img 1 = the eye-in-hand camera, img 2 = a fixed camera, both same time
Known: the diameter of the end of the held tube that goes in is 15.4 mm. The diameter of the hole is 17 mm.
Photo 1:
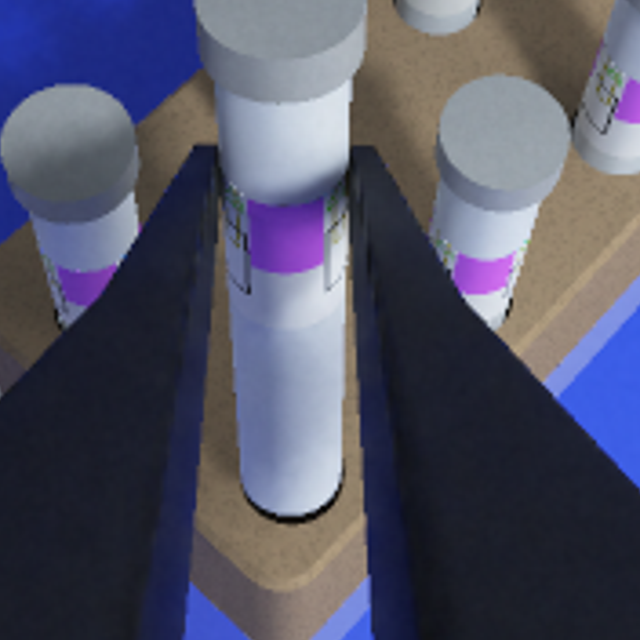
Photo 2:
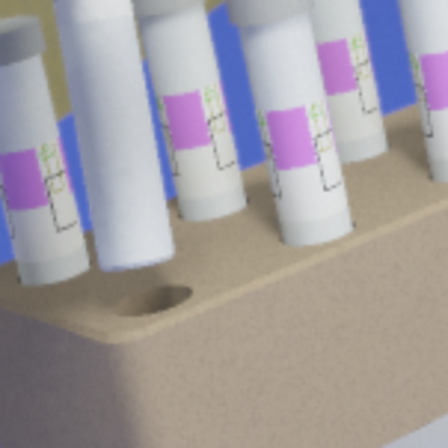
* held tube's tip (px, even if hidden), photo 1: (290, 473)
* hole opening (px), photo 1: (291, 472)
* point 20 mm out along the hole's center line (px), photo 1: (293, 431)
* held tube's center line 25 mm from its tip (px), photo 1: (289, 385)
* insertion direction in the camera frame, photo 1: [-0.05, 0.47, 0.88]
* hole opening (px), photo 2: (152, 300)
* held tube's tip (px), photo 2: (137, 264)
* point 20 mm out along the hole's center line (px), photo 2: (131, 209)
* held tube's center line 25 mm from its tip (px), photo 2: (116, 143)
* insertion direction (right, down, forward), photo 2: [0.18, 0.96, 0.22]
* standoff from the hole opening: 0.0092 m
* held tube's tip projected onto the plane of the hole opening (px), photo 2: (147, 306)
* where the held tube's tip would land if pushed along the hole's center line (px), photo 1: (290, 491)
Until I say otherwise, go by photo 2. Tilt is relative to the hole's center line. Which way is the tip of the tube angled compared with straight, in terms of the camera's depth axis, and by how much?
Toward the camera, 11.9°
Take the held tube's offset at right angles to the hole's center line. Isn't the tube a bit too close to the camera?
Yes
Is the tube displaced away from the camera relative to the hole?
No
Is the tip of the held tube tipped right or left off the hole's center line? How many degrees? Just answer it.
3.1 degrees left
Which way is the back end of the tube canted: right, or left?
It's canted right.
